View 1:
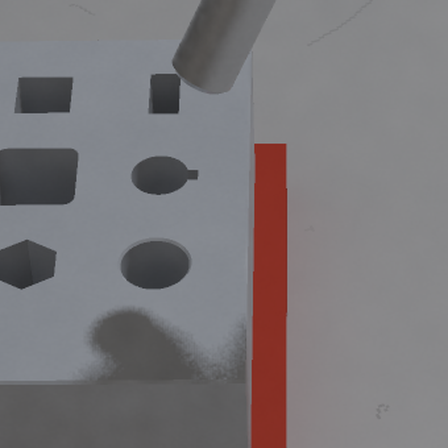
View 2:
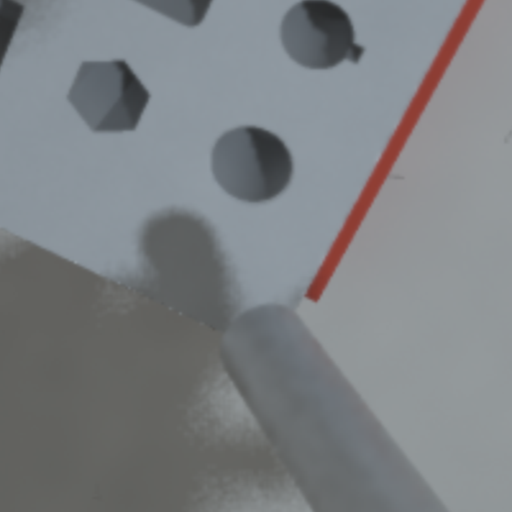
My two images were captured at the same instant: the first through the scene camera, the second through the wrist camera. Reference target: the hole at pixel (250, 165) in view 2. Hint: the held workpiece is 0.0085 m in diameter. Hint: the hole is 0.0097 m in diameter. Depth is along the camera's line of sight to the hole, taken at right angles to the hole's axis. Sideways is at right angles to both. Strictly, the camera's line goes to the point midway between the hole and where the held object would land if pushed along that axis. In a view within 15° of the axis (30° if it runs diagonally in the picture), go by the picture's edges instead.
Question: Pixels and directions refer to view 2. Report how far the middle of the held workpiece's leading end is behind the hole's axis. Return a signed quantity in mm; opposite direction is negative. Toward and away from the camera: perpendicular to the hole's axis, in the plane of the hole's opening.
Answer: 0.9
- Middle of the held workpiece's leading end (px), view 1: [199, 78]
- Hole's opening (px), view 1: [154, 263]
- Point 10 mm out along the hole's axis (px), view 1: [150, 211]
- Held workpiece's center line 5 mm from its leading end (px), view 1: [215, 46]
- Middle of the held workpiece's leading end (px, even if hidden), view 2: [260, 339]
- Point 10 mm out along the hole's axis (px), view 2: [234, 201]
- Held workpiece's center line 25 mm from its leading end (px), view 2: [365, 492]
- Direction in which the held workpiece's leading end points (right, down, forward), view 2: [-0.41, -0.34, 0.84]
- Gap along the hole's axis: 33.3 mm
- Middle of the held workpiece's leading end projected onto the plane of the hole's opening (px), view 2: [307, 194]
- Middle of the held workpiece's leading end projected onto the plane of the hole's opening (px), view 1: [208, 263]
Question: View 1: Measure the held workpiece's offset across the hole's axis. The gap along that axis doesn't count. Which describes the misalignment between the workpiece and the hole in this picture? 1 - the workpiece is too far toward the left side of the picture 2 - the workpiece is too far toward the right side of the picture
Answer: 2
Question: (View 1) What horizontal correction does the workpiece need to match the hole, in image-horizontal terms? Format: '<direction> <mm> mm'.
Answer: left 7.5 mm
